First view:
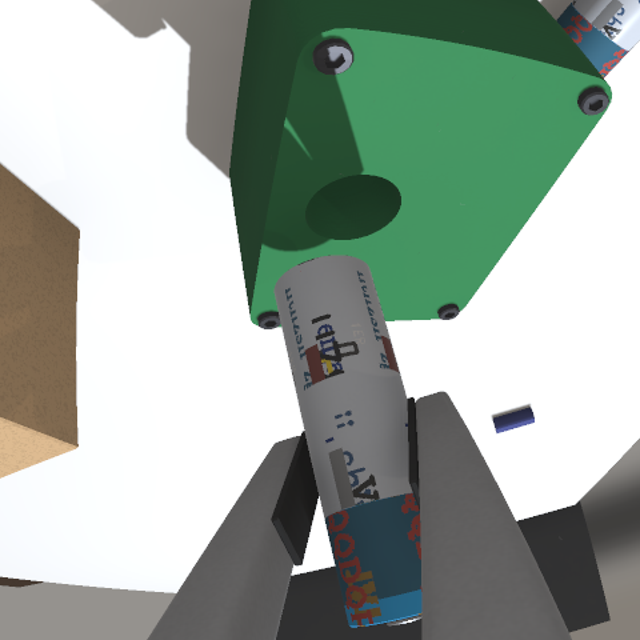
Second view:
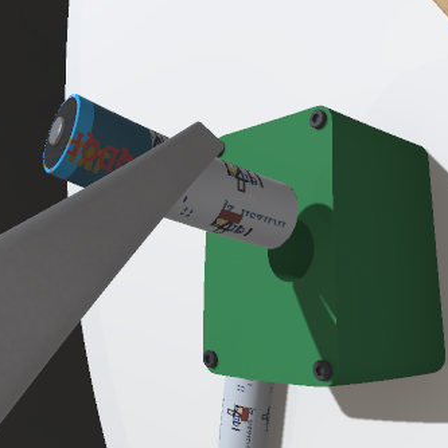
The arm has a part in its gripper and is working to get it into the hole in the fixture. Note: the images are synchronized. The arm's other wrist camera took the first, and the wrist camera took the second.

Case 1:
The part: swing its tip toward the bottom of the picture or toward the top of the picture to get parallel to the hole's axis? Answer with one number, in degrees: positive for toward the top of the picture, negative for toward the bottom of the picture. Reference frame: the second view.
3.5
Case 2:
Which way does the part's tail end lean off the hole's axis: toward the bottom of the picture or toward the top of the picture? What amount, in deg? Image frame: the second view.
up, 3.5 degrees
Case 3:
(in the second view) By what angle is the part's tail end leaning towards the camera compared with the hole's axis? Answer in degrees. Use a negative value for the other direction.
-3.5
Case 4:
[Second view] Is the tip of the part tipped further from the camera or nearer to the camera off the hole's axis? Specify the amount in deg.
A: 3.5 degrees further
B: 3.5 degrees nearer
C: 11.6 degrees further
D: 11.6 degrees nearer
B
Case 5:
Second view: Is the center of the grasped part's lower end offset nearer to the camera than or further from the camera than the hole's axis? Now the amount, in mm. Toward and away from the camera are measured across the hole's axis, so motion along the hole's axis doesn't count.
nearer, 6.0 mm
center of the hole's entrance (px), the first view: (353, 209)
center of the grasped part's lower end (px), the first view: (322, 281)
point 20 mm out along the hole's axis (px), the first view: (375, 281)
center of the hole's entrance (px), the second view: (290, 250)
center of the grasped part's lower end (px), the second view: (275, 215)
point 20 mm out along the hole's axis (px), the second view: (241, 241)
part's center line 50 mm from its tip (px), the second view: (128, 162)
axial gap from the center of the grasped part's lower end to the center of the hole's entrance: 13.6 mm
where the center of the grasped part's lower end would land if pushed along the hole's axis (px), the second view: (307, 223)
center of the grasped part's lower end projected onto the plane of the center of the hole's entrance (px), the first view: (311, 233)
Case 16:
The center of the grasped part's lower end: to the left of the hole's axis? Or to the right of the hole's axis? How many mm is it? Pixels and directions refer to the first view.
left, 10.6 mm
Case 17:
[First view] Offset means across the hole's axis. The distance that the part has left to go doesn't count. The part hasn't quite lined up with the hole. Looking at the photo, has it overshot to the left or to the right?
It has overshot to the left.
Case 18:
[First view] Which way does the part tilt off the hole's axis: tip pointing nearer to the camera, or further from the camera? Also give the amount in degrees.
nearer, 4.9 degrees
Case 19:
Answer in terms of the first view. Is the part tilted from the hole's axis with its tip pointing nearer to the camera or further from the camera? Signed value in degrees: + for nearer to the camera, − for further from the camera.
4.9
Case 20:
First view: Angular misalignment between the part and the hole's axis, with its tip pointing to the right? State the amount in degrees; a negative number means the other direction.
-0.9
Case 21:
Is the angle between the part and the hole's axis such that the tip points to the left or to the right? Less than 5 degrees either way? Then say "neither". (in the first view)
neither
